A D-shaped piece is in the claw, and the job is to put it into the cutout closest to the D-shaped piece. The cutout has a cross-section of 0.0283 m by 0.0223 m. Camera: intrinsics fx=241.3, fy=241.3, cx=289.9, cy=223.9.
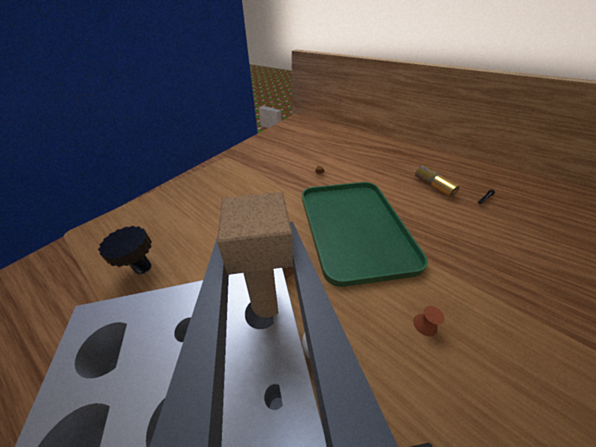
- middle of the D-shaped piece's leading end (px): (267, 301)
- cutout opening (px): (261, 312)
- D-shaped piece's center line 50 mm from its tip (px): (261, 264)
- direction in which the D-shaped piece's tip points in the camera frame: [0.02, 0.74, 0.67]
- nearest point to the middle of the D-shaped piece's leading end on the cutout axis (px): (261, 311)
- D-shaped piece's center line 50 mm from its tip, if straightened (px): (261, 266)
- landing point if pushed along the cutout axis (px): (267, 302)
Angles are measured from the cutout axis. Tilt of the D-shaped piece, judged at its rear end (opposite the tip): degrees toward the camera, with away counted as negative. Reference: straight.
-2°
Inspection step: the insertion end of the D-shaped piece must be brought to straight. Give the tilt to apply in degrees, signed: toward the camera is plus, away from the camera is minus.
-2°
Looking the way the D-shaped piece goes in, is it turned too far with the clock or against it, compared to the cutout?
With it
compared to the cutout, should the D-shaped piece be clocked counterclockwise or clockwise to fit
counterclockwise
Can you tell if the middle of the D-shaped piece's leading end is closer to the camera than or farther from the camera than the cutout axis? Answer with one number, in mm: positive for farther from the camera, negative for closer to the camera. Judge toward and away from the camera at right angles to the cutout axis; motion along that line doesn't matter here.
+7.3
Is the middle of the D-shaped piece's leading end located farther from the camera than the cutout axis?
yes
